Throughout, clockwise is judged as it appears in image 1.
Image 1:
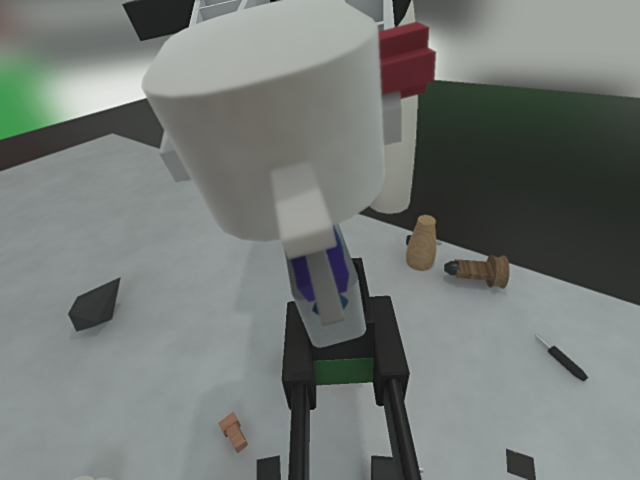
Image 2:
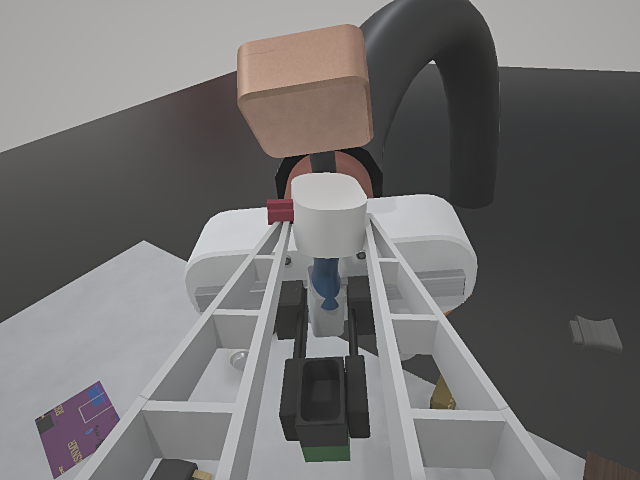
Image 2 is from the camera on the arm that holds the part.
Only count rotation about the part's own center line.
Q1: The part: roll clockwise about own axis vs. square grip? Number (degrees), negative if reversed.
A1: -9.0
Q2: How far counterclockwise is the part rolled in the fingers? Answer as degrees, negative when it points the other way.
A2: +9.0
